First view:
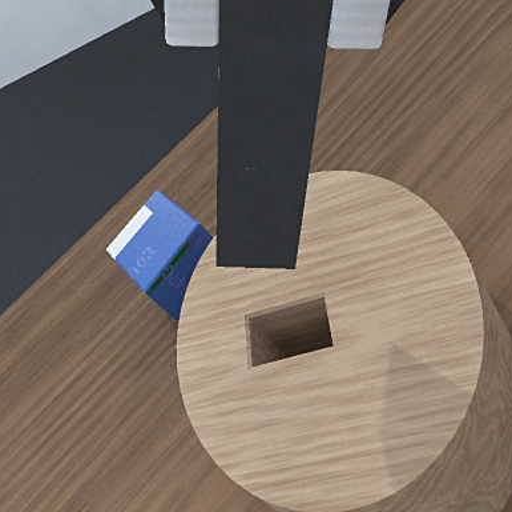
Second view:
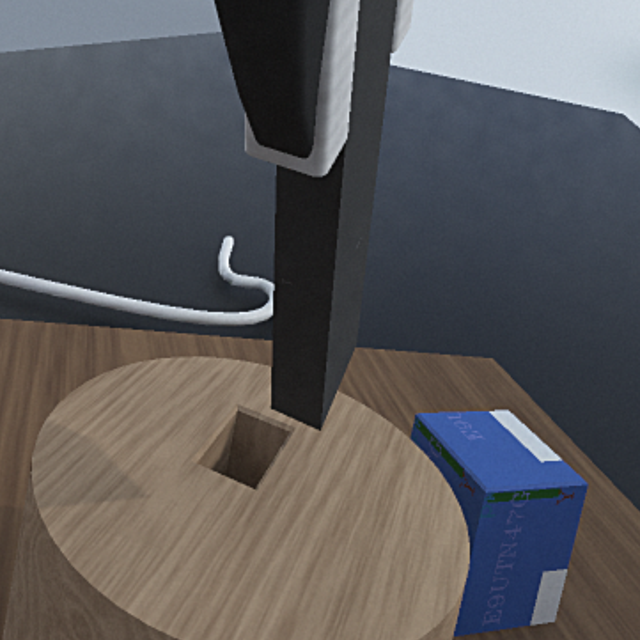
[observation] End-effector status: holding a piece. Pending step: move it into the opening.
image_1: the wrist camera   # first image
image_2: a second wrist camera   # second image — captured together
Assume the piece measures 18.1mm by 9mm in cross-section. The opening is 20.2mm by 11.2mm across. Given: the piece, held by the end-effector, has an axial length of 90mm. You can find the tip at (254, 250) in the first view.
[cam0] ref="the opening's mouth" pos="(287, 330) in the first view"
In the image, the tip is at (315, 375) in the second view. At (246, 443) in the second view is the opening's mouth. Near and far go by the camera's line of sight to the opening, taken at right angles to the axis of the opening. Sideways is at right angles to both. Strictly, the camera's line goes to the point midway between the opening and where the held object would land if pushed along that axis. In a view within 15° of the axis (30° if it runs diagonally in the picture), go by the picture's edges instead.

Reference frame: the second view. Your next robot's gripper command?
Tilt the piece's back end 5 degrees to the right and 29 degrees further from the camera, pivoting on its tip. Move the piece 10 mm to the left and 4 mm further from the camera. Then guide it straight in.
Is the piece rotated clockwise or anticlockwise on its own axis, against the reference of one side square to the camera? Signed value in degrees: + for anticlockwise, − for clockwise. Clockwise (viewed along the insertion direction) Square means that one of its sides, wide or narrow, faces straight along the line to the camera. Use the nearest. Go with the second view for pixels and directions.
-18
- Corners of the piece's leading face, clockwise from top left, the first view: (216, 231), (291, 234), (295, 269), (215, 266)
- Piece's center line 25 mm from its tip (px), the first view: (259, 178)
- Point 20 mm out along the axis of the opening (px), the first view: (248, 289)
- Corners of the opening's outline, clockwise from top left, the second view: (238, 406), (291, 428), (255, 486), (196, 460)
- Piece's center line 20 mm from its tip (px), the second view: (320, 301)
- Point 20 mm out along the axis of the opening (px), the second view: (265, 341)
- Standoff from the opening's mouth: 18 mm
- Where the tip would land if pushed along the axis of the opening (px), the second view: (296, 469)
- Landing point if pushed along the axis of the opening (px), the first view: (287, 286)
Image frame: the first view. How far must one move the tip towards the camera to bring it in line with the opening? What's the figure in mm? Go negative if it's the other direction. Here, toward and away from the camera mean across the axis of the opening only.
+8
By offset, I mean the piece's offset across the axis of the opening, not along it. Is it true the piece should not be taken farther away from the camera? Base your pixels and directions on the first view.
Yes
